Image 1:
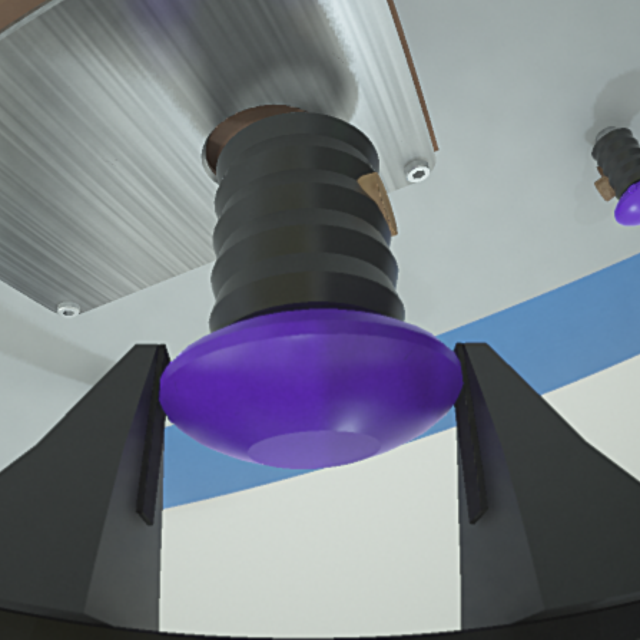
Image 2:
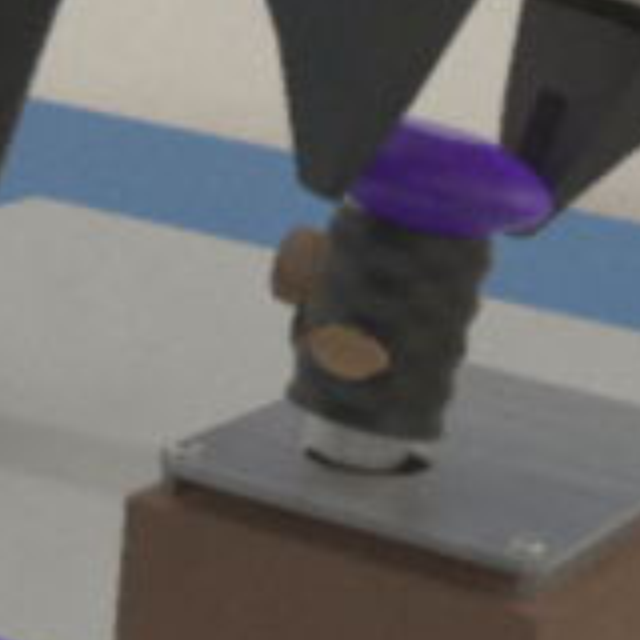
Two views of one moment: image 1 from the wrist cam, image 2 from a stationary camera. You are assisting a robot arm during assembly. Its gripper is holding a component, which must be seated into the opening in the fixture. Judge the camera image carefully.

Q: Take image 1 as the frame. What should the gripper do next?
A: Swing the component's tail end 8.3° to the right and 4.0° further from the camera, pivoting on its tip. Shift the component 6.9 mm to the left and 1.8 mm further from the camera. Then slide it straight in.
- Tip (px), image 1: (296, 144)
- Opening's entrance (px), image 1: (265, 152)
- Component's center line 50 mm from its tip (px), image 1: (309, 359)
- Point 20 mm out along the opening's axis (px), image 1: (282, 225)
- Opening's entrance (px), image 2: (367, 453)
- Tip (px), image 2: (352, 453)
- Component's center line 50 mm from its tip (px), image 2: (419, 211)
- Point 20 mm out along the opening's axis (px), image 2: (379, 358)
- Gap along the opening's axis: 1.6 mm
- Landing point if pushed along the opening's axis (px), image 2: (351, 461)
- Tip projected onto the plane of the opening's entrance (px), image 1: (294, 139)
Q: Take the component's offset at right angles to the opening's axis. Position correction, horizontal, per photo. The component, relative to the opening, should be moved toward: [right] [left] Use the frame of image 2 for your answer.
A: Right
